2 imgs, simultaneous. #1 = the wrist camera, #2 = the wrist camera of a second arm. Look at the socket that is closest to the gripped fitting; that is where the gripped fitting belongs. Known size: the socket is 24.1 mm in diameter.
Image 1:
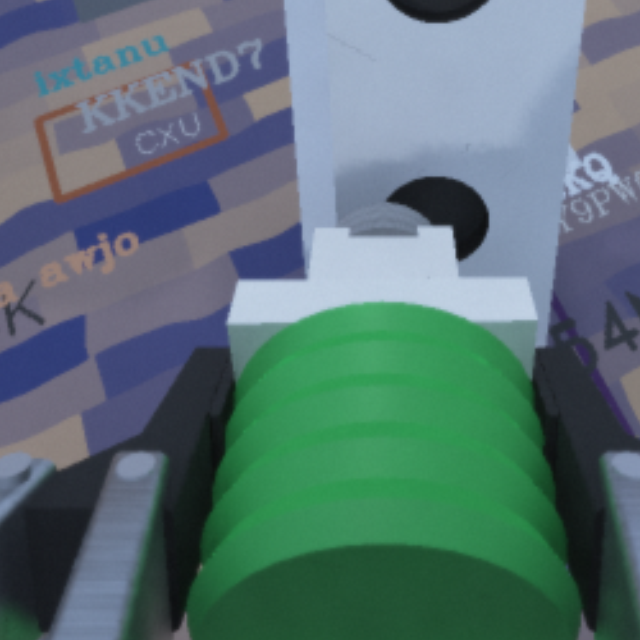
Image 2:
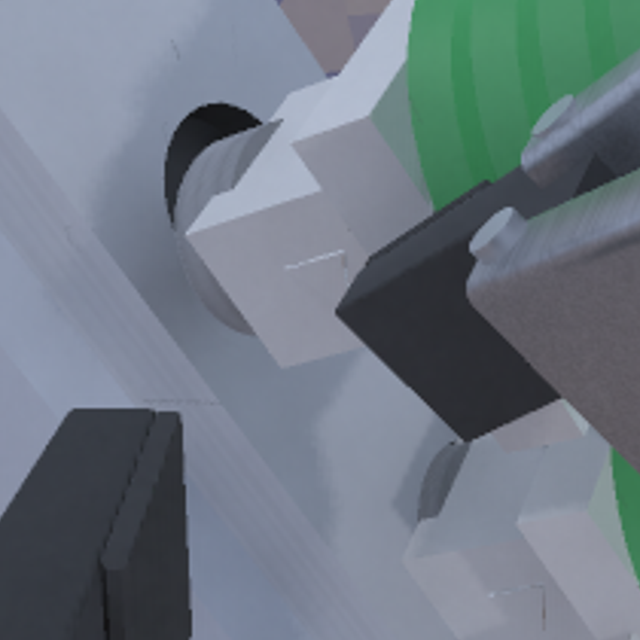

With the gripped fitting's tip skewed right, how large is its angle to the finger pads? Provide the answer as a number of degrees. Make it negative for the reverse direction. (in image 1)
0
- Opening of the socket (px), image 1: (434, 223)
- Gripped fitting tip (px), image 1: (384, 247)
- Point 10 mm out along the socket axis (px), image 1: (436, 251)
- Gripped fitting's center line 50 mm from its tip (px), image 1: (384, 452)
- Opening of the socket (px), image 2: (235, 197)
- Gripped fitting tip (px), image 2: (244, 238)
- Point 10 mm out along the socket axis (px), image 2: (295, 176)
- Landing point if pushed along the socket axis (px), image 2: (195, 254)
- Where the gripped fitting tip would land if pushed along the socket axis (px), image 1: (384, 224)
